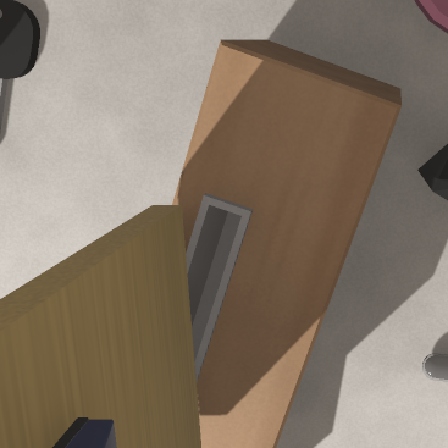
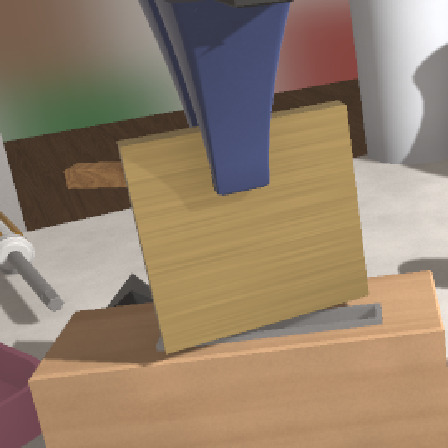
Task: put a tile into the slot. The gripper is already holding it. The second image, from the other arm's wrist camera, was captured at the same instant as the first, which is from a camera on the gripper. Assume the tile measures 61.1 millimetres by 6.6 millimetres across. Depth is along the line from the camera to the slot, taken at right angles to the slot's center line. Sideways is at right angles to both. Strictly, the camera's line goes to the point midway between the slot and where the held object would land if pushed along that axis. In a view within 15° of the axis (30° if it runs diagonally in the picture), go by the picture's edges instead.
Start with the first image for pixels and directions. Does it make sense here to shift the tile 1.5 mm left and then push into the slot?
Not yet. That move goes the wrong way. Twist the tile 20 degrees clockwise, as seen from its rear end. Move the tile 1.5 mm right. Then slide it straight in.
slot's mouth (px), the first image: (188, 328)
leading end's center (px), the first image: (178, 330)
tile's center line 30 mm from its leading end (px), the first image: (111, 413)
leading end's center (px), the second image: (270, 319)
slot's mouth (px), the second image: (272, 323)
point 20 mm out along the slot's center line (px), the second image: (262, 262)
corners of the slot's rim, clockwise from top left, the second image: (168, 329), (375, 305), (375, 317), (163, 342)
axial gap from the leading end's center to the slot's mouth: 2.3 mm
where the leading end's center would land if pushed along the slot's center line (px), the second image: (271, 326)
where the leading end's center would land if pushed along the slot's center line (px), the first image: (182, 325)
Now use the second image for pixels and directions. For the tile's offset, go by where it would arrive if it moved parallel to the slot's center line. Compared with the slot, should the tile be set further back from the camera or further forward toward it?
Further back
